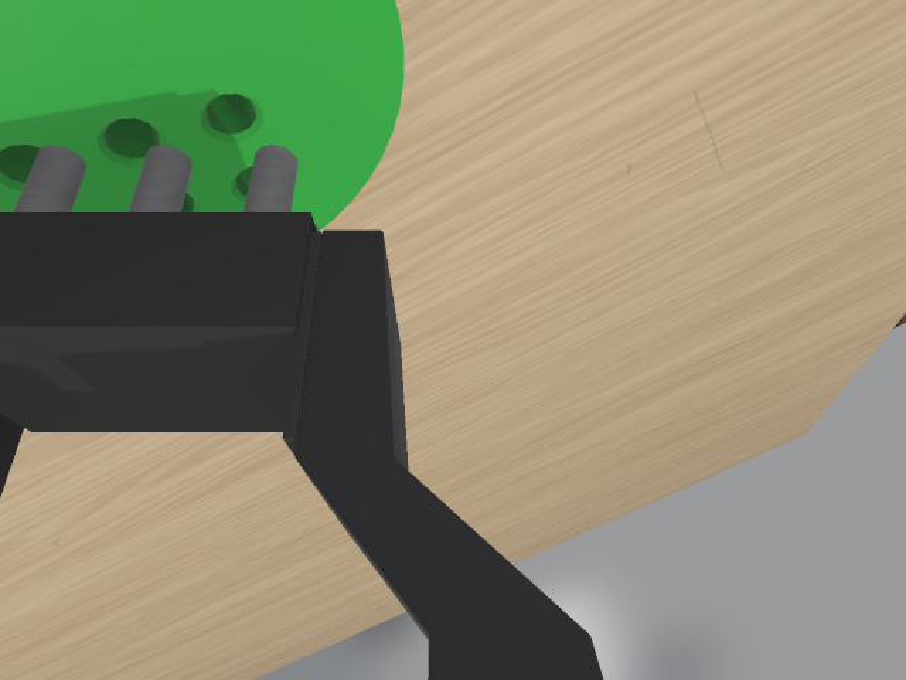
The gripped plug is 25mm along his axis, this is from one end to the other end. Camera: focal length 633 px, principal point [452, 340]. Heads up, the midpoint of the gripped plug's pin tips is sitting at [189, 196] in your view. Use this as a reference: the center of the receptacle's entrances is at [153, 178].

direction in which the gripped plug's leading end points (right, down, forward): [0.00, -0.88, 0.48]
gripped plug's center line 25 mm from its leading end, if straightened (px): [228, 372]
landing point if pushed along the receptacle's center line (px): [179, 153]
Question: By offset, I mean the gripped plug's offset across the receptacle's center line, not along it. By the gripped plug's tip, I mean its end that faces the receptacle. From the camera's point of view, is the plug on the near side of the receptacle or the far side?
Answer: The near side.
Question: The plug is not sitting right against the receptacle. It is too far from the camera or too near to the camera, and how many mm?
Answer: Too near to the camera, by 4 mm.
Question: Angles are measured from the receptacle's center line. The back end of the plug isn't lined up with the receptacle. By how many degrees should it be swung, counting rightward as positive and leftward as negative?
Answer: +20°
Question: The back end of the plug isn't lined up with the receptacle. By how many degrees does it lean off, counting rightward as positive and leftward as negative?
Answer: -20°
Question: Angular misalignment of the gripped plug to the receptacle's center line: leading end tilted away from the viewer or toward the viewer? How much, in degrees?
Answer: toward, 5°
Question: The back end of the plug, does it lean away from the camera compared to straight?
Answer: Yes
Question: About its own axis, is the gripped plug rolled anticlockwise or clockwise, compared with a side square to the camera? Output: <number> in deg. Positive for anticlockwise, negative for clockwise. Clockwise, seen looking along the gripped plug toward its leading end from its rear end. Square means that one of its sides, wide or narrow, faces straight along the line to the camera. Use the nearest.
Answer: 28
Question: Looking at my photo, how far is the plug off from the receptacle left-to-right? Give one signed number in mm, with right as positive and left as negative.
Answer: +4 mm
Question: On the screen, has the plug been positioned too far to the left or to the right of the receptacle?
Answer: It has been positioned too far to the right.
